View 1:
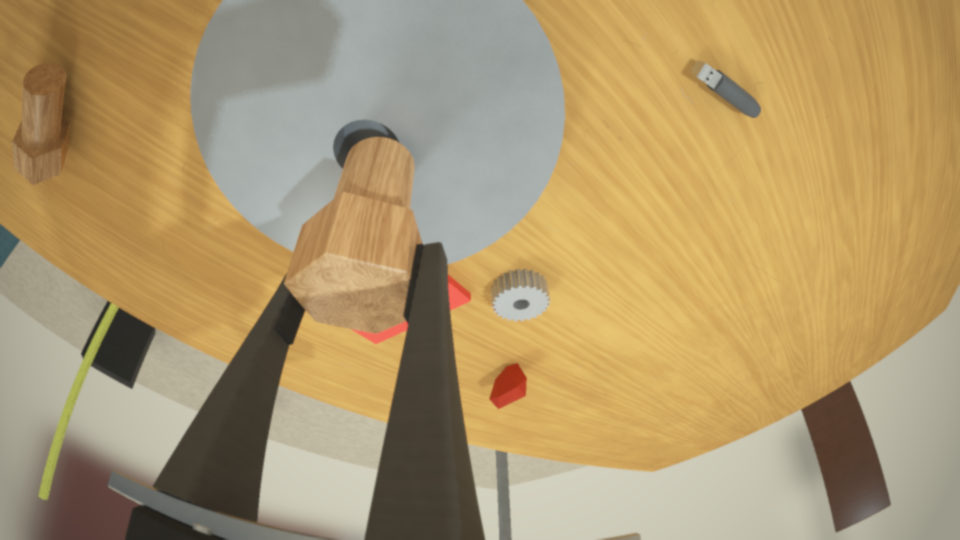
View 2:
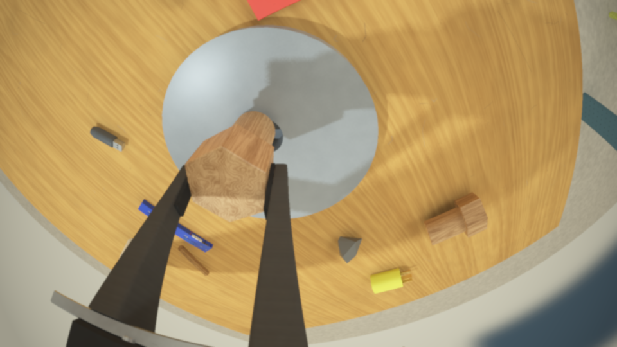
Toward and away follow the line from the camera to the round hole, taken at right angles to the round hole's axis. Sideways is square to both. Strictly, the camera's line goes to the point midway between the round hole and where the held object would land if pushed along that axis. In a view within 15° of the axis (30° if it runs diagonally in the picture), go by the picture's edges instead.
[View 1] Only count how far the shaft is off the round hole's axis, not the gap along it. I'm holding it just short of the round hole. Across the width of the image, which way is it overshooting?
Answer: To the right.

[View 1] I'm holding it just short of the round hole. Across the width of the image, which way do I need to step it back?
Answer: To the left.

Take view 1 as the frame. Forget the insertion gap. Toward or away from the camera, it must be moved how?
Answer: Toward the camera

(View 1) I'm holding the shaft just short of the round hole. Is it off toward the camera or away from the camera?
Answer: It's off away from the camera.

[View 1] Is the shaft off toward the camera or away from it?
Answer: away

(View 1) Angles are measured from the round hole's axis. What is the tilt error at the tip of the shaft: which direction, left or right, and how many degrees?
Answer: Left, 4.0°

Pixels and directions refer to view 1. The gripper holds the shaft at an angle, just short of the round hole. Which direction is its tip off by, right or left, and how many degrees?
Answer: Left, 4.0 degrees

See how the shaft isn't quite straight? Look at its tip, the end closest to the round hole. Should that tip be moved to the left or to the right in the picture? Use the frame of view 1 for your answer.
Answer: Right

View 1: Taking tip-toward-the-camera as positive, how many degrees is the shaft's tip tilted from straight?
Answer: 3.9 degrees

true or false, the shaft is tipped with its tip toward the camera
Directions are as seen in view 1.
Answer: true

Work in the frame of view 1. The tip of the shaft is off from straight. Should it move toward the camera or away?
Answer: away
